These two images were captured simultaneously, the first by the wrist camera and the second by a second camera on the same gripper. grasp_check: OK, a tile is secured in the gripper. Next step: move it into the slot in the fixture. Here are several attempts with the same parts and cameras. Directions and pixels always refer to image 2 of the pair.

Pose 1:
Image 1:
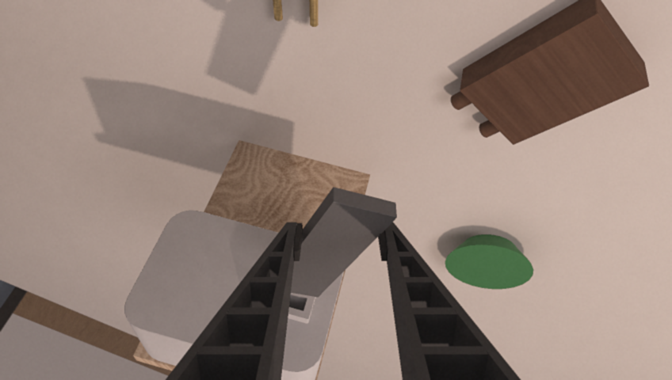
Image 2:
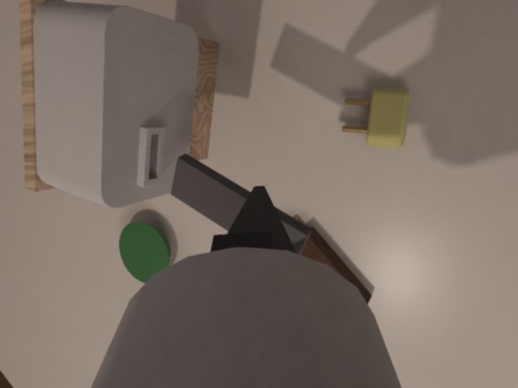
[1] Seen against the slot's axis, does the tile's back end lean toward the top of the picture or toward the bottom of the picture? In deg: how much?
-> 14° down
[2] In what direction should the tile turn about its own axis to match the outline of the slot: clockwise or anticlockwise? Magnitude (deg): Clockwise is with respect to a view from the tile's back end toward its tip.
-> 14° clockwise
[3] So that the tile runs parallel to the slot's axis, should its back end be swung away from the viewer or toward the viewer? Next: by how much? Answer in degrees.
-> 9° toward
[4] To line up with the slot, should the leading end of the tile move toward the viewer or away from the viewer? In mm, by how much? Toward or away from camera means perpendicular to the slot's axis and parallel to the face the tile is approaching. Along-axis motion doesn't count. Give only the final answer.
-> 1.5 mm toward
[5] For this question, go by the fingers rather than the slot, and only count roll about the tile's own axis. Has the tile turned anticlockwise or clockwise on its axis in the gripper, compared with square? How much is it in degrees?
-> 0°
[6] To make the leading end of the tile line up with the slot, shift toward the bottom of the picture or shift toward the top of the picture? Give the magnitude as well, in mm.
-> 5.3 mm up

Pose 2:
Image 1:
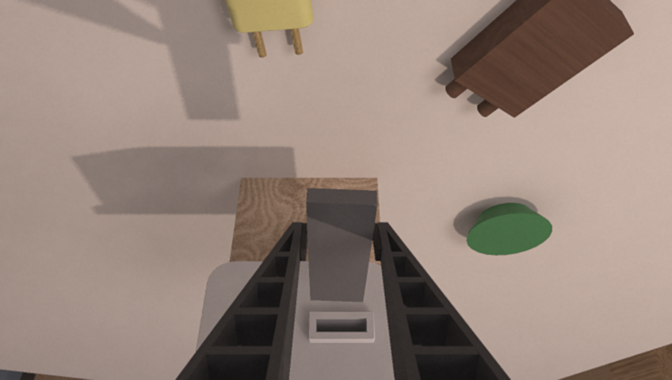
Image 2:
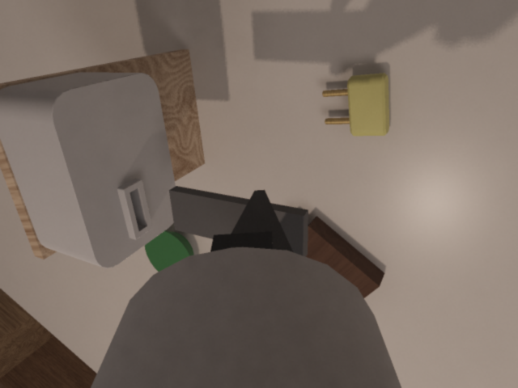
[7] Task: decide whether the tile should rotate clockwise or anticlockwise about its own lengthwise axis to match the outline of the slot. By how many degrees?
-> 2° anticlockwise
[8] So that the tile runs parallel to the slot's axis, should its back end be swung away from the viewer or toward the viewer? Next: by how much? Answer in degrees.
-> 3° toward
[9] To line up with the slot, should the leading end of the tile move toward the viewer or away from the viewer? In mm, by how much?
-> 3.6 mm toward
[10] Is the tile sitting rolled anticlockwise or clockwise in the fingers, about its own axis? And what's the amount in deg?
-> 2° clockwise
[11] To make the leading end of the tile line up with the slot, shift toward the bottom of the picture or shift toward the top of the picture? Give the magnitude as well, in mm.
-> 5.3 mm down

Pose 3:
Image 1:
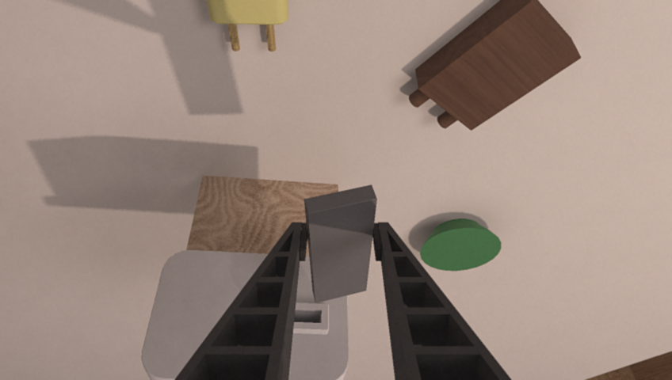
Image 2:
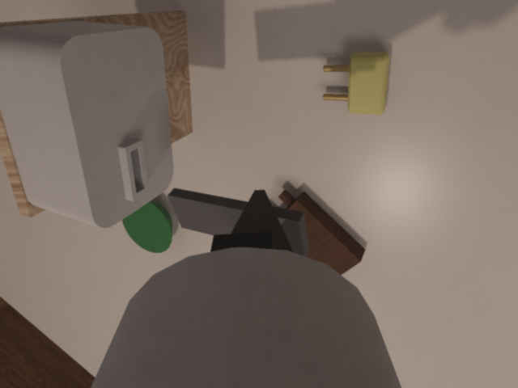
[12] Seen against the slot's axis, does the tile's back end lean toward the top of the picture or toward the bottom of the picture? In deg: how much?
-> 3° up
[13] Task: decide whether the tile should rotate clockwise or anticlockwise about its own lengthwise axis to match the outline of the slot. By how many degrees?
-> 15° clockwise
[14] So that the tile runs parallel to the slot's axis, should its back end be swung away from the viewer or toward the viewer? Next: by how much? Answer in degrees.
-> 6° away
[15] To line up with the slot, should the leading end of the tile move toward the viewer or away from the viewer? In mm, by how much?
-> 12.2 mm toward
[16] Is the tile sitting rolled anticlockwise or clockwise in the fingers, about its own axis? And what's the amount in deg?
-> 15° anticlockwise
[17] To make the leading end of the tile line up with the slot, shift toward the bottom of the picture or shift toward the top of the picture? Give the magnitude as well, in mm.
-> 13.8 mm up

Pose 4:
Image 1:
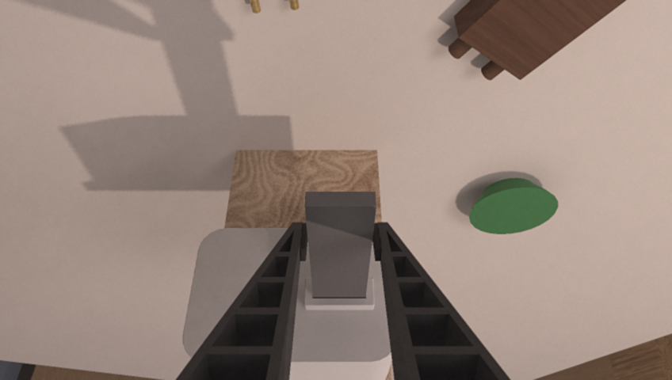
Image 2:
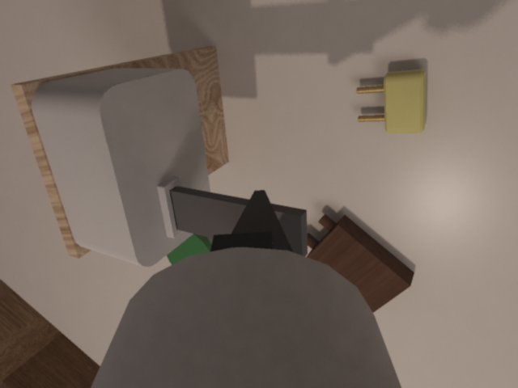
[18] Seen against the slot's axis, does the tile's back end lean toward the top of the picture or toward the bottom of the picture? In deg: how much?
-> 0°
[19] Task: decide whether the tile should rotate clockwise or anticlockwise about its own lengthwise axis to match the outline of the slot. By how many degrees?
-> 0°
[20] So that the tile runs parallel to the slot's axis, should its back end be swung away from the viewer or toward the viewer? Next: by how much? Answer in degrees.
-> 0°
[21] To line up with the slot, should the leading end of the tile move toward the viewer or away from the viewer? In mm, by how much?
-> 0.0 mm
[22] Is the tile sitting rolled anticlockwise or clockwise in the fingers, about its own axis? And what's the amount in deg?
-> 0°
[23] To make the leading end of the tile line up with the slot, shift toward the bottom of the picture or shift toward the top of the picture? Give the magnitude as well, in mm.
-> 0.0 mm

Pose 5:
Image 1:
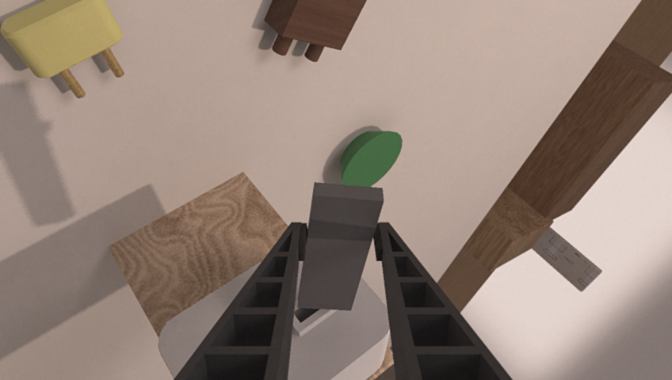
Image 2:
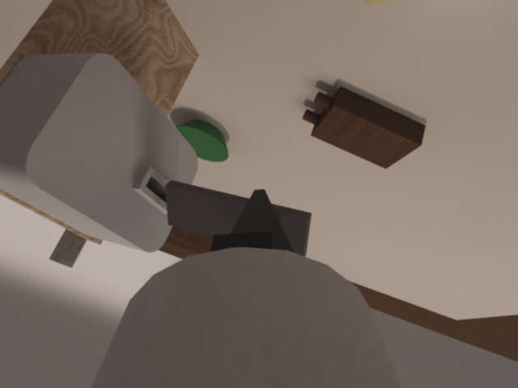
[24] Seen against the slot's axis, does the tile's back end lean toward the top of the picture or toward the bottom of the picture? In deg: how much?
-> 3° down
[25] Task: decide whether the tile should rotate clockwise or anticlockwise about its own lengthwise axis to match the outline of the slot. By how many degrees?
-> 37° anticlockwise
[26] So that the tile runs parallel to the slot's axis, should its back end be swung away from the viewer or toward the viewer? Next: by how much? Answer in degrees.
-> 10° toward
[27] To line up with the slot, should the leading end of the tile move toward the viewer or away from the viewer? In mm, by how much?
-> 1.6 mm away
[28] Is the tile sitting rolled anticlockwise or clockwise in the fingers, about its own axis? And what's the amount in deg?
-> 0°
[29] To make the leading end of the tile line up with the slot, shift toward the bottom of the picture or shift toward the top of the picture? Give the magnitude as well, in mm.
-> 4.9 mm up

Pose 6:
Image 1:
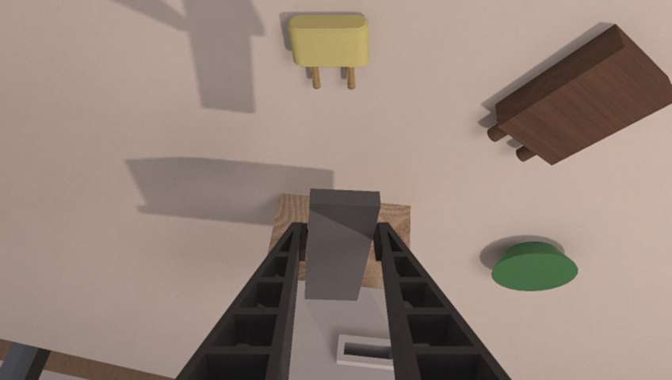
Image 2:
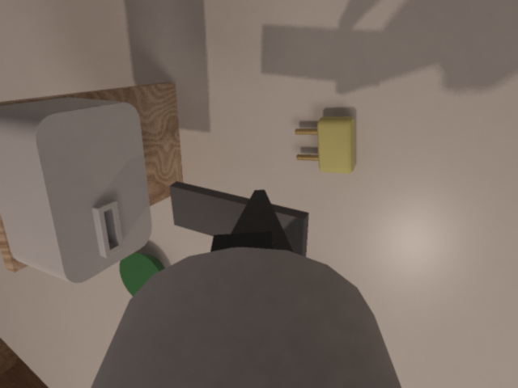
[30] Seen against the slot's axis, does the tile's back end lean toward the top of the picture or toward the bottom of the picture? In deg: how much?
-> 2° down
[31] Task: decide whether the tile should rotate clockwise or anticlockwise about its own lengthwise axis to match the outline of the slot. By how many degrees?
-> 6° clockwise
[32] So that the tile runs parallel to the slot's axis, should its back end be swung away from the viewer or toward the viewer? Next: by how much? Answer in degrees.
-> 3° toward
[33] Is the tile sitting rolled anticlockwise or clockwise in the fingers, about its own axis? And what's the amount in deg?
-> 0°
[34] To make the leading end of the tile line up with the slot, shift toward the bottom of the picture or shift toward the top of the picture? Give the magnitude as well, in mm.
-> 22.6 mm down
